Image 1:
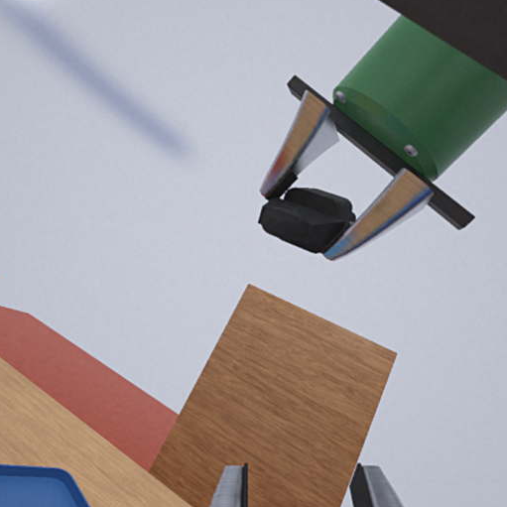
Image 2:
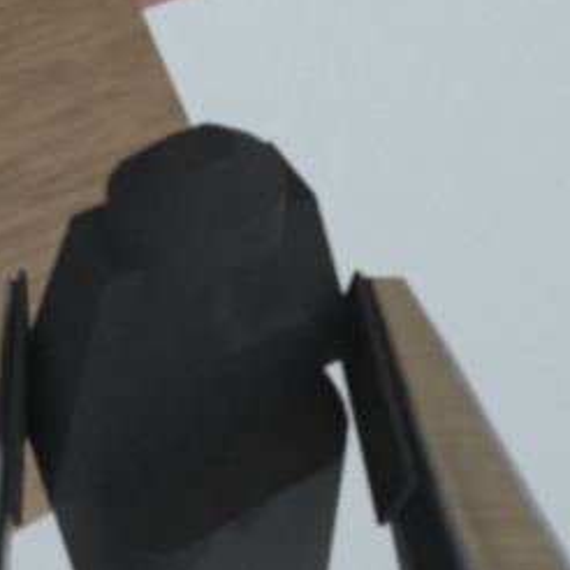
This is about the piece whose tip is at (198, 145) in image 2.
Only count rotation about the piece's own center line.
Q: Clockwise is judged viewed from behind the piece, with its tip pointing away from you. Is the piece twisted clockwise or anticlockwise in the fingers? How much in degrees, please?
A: 23° clockwise
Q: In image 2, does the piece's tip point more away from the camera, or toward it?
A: toward
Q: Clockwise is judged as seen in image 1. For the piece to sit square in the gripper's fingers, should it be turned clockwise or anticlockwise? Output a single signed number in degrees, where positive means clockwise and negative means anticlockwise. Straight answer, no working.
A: 23
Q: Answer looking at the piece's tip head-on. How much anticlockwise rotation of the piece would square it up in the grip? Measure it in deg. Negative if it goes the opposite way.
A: -23
